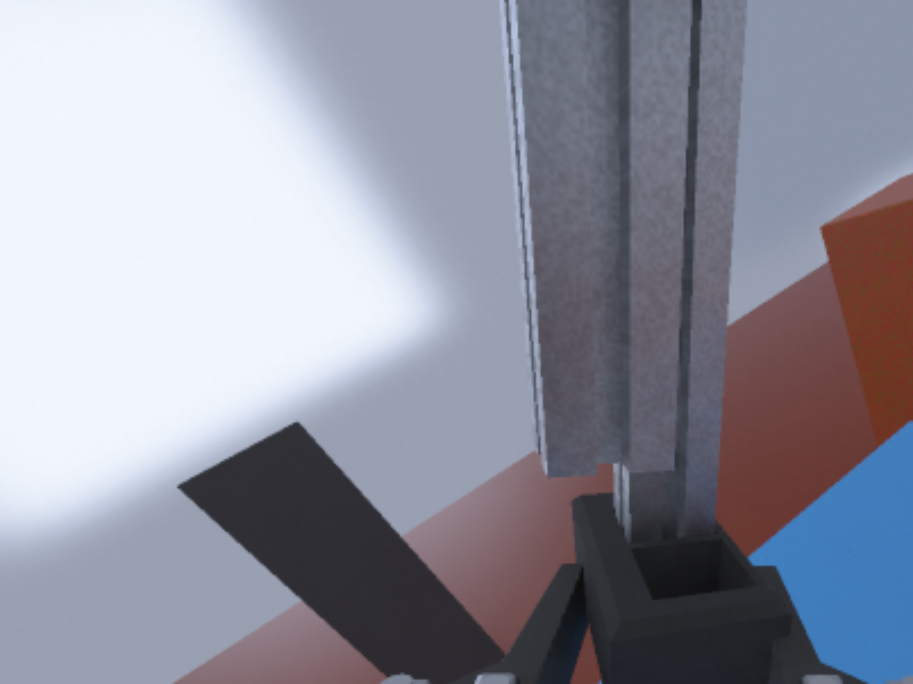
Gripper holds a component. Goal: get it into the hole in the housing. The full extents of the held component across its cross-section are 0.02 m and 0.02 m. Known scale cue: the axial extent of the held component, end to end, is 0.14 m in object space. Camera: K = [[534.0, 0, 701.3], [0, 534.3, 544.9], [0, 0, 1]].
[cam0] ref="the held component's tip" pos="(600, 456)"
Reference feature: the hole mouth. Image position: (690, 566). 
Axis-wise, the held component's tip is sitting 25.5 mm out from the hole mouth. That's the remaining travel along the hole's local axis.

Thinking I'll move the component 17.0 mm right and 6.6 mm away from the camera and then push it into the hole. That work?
No. Turn the component 4° clockwise, as seen from its rear end. Then make that move, and guide it straight in.

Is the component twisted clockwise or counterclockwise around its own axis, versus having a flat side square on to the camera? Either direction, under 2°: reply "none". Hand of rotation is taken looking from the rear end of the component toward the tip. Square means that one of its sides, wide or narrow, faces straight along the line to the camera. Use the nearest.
counterclockwise

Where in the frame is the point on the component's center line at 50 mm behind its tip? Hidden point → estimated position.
(591, 87)

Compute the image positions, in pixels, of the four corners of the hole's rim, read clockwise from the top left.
(630, 548), (721, 538), (758, 586), (652, 600)

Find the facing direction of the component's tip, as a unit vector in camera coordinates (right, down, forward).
[-0.06, 0.90, 0.42]

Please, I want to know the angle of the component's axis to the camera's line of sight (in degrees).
74°

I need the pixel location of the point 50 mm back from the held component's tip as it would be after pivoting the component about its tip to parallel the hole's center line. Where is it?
(583, 82)

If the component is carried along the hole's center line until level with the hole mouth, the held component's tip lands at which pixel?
(605, 583)
